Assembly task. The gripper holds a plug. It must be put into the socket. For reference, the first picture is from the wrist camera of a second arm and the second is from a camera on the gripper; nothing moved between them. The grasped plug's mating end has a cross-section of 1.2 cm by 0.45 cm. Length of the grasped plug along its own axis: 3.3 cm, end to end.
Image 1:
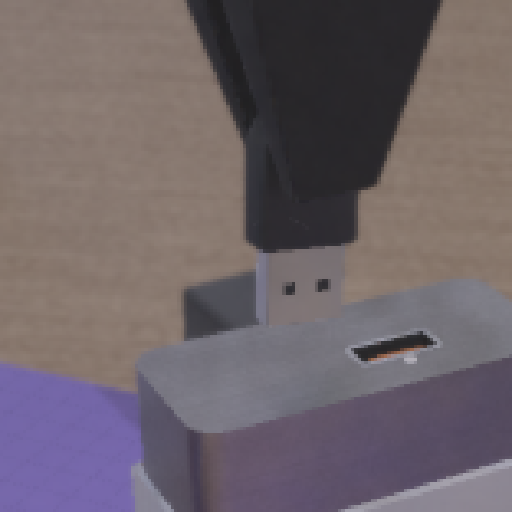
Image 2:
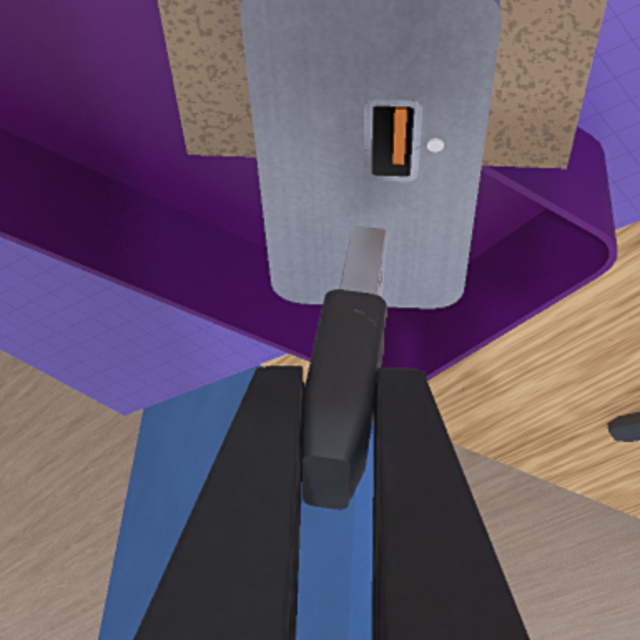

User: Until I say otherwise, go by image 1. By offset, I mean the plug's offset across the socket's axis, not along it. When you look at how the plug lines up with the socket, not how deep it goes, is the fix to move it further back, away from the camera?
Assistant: Yes

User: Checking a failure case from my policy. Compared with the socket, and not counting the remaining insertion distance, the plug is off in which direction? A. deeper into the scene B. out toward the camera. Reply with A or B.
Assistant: B

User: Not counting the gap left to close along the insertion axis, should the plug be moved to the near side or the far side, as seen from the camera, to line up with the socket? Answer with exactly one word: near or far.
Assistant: far

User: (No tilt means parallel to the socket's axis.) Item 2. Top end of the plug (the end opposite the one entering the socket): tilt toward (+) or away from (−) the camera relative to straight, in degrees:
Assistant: -7°

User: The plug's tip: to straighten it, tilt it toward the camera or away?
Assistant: Away, by 7°.

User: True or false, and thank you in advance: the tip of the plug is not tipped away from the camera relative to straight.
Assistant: True

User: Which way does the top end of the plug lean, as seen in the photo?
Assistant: Right

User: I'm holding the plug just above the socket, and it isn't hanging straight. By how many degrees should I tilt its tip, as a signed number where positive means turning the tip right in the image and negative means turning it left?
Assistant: 3°

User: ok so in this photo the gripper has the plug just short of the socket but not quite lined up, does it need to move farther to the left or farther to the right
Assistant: farther to the right

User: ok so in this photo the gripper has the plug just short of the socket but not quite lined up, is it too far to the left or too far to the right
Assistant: too far to the left

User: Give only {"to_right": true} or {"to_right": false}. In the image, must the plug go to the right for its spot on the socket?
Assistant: {"to_right": true}
